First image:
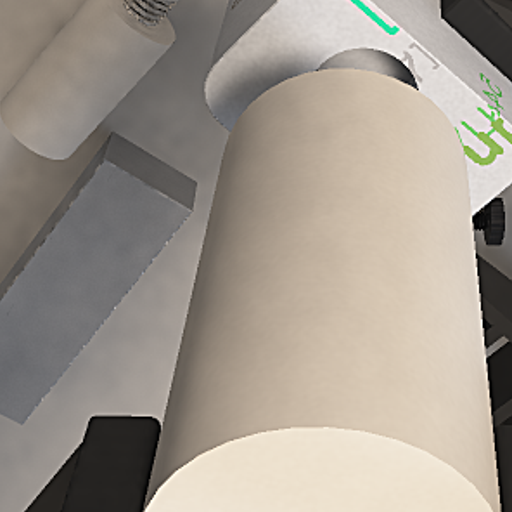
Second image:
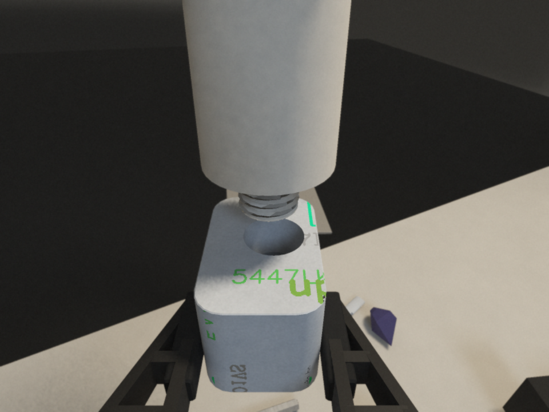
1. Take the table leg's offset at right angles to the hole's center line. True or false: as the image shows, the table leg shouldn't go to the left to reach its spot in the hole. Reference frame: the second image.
True
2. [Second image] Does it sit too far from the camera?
Yes.
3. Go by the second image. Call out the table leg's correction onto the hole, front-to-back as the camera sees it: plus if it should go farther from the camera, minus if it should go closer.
-1.6 mm
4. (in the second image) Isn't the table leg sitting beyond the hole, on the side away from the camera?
Yes
